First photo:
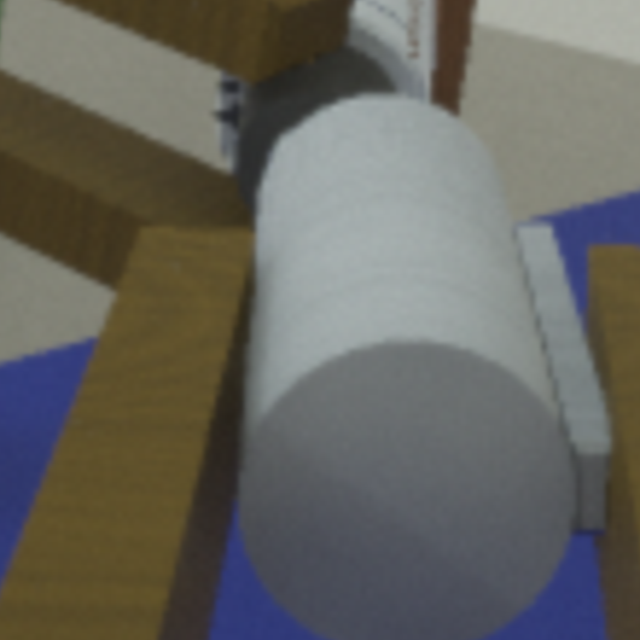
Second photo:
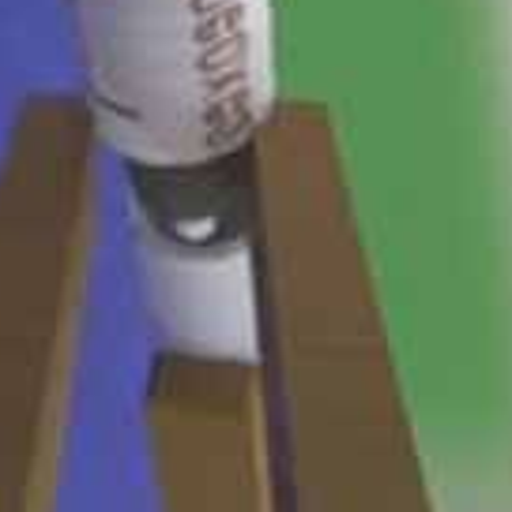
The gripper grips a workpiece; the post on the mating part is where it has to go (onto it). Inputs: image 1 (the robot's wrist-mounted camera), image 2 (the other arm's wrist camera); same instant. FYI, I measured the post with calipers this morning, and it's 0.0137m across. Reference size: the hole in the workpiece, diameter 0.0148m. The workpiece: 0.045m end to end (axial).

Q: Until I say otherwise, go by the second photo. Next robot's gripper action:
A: Swing the workpiece's tail end 3.3° nearer to the camera, pivoting on its leading end. Move the workpiece 2 mm to the left and 6 mm nearer to the camera. Then guide it straight on.
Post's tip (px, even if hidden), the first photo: [305, 203]
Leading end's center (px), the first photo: [381, 213]
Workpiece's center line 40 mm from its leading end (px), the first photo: [403, 455]
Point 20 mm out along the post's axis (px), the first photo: [285, 306]
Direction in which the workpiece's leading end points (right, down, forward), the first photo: [-0.04, -0.17, 0.98]
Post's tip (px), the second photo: [194, 222]
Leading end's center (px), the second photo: [205, 188]
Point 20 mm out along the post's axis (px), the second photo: [206, 325]
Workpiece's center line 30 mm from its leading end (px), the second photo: [224, 323]
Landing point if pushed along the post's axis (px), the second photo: [204, 178]
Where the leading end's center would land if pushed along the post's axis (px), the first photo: [382, 204]
